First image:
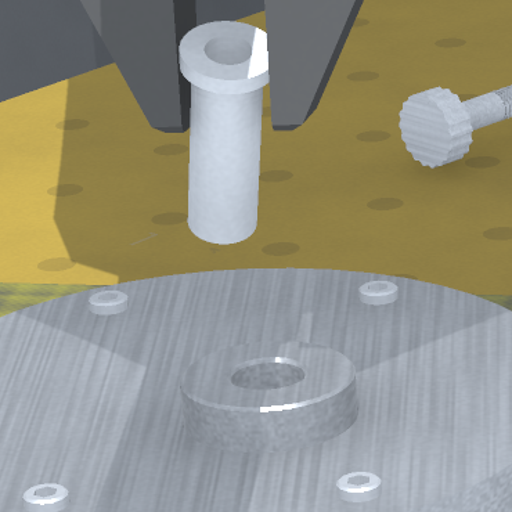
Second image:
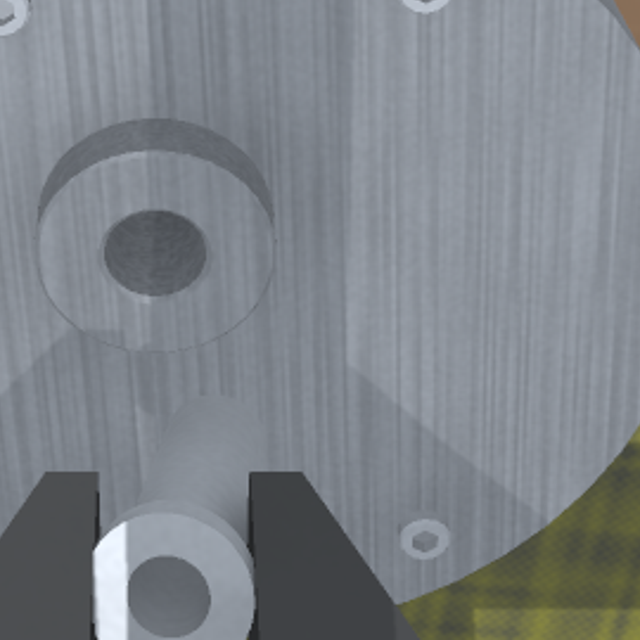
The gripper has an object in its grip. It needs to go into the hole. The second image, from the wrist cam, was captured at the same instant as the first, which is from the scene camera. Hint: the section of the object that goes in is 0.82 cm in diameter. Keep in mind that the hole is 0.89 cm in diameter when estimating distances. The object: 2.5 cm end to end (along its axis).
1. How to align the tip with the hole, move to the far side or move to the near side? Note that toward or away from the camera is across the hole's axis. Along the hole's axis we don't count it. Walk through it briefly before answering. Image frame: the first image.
The first image: tip at (222, 221), hole at (267, 373)
The second image: tip at (216, 445), hole at (155, 257)
Let g be the gap along the axis, d the offset away from the first image's camera, and s the offset to the right in the first image
s ≈ -3.9 mm
In the first image it looks 18.4 mm out along the axis: 0.92 g + 0.39 d = 18.4
In the second image it looks 14.4 mm out along the axis: 0.57 g + 0.81 d + 0.15 s = 14.4
Solving: g = 17.3 mm, d = 6.3 mm
Final answer: Near side
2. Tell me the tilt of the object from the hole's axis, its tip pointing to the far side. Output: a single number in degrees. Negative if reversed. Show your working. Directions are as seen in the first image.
If it were straight, the object would be seen about 70° from end-on
It's seen about 50° from end-on
Its back end leans 70 - 50 = 20° to the near side, so its tip points to the far side
Final answer: 20
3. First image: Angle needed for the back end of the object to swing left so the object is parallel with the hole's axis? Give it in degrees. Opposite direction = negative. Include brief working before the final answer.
Tip at (222, 221)
20 mm back along its center line: (227, 88)
If it were straight, that would be at (208, 60)
The difference has a component of 16.1 px right
At about 8.72 px/mm, that's 16.1 / 8.72 = 1.8 mm
Its back end leans asin(1.8 / 20) = 5° that way, so its tip points left
Final answer: 5
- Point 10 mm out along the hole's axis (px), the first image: (261, 295)
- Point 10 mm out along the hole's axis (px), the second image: (154, 329)
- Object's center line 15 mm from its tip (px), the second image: (190, 527)
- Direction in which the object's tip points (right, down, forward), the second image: [0.15, -0.08, 0.99]
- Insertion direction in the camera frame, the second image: [0.00, -0.41, 0.91]
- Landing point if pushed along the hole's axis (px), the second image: (211, 310)
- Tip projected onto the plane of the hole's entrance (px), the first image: (233, 355)
